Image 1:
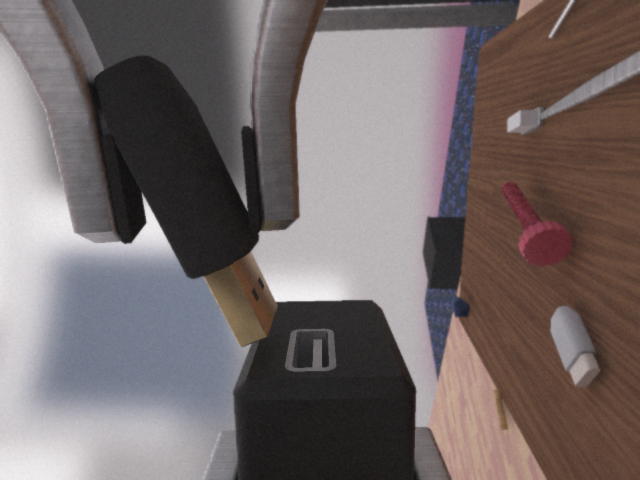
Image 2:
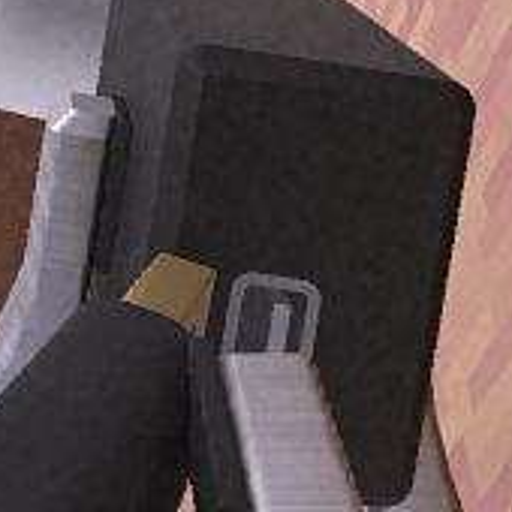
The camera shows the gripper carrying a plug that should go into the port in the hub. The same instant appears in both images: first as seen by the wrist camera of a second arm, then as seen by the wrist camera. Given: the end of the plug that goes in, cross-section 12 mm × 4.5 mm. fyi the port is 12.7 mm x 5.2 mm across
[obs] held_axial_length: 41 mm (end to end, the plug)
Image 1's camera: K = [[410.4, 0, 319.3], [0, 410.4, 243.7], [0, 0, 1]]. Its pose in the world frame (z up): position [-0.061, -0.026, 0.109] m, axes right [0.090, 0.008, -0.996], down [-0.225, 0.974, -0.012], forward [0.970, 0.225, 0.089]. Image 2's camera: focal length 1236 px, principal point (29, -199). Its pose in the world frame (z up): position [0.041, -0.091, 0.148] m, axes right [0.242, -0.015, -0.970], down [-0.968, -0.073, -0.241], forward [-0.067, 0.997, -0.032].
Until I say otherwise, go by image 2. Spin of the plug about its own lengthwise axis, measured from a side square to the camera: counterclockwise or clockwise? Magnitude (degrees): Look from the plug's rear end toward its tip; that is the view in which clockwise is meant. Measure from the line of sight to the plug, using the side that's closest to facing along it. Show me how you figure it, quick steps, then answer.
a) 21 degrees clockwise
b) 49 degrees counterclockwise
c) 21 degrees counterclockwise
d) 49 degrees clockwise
Across its tip, its midline runs from (146, 324) to (202, 345)
Square to the camera, that would run from (150, 315) to (198, 354)
So it's rolled about 21° counterclockwise
So: c
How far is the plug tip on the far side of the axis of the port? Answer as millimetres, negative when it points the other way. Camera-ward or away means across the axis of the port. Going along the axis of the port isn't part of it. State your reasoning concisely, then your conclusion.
Image 2: tip at (174, 334), port at (264, 366)
Image 1: tip at (261, 325), port at (311, 347)
Let g be the gap along the axis, d the offset away from image 2's camera, and s the offset to the right in image 2
s ≈ -5.8 mm
In image 2 it looks -4.3 mm out along the axis: 0.47 g + 0.88 d + 0.05 s = -4.3
In image 1 it looks 3.6 mm out along the axis: 0.91 g - 0.38 d + 0.19 s = 3.6
Solving: g = 2.7 mm, d = -6.0 mm
So: -6.0
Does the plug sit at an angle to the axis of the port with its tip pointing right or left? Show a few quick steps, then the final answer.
Tip at (174, 334)
20 mm back along its center line: (87, 464)
If it were straight, that would be at (216, 488)
The difference has a component of 116.4 px left
At about 16.44 px/mm, that's 116.4 / 16.44 = 7.1 mm
Its rear end leans asin(7.1 / 20) = 21° that way, so its tip points right
So: right
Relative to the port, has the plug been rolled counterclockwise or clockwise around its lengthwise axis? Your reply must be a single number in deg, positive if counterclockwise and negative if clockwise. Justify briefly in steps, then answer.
Across its tip, its midline runs from (146, 324) to (202, 345)
Matched to the port, that would run from (146, 325) to (202, 344)
So it's rolled about 2° clockwise
So: -2
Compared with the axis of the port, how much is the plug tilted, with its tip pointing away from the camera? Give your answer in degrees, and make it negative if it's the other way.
10
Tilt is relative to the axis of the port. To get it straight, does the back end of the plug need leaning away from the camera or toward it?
Away from the camera
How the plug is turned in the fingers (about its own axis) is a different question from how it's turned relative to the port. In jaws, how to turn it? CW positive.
-12°
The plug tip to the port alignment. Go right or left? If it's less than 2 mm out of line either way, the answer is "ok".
right
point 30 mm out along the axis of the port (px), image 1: (306, 145)
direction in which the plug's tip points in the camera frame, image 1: [0.40, 0.89, 0.20]
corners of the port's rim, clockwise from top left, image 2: (244, 283), (309, 293), (283, 449), (218, 439)
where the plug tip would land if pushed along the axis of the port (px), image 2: (170, 318)
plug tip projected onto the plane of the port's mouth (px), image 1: (261, 341)
